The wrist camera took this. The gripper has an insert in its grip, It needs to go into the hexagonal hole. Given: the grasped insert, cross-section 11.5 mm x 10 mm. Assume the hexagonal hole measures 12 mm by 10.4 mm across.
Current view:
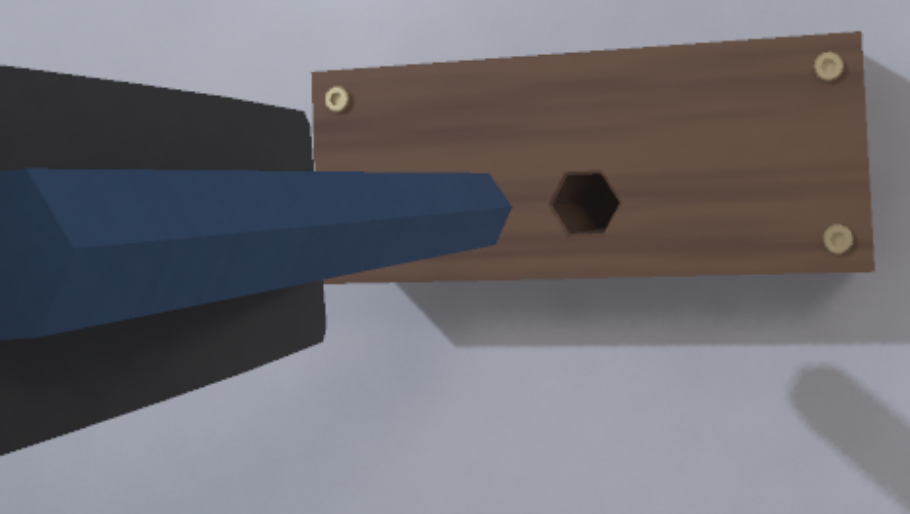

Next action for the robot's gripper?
Roll the insert 3° clockwise, as seen from its tail end. Move the insert 6.9 mm right. Then slide it straight in.
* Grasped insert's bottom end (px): [472, 210]
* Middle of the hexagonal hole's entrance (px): [585, 204]
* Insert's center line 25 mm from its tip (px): [402, 217]
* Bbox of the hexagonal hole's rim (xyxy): [553, 173, 617, 234]
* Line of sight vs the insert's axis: 19°
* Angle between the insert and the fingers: 26°
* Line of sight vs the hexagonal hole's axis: 13°
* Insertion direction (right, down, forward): [0.24, 0.03, 0.97]
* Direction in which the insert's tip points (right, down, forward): [0.24, 0.03, 0.97]
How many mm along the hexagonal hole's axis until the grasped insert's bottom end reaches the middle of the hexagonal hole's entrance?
Hard to tell when looking along the axis: about 23 to 43 mm. A side view would help.
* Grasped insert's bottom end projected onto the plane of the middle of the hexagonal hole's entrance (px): [546, 203]
